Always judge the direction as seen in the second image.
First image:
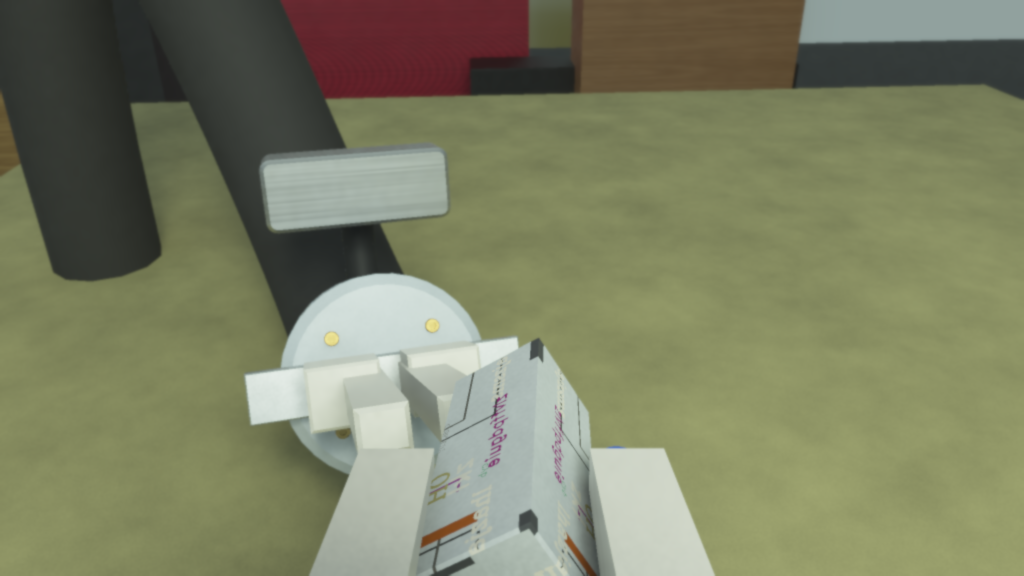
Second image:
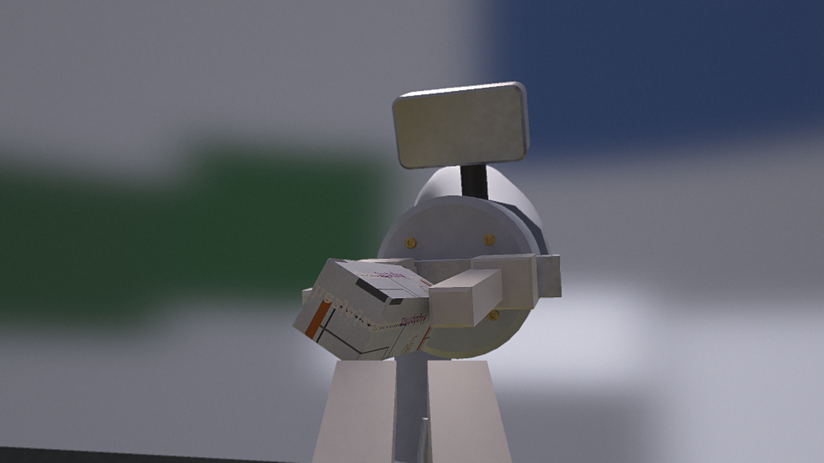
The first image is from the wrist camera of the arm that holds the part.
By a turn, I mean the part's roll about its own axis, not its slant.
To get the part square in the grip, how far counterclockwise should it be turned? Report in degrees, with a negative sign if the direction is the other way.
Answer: 32
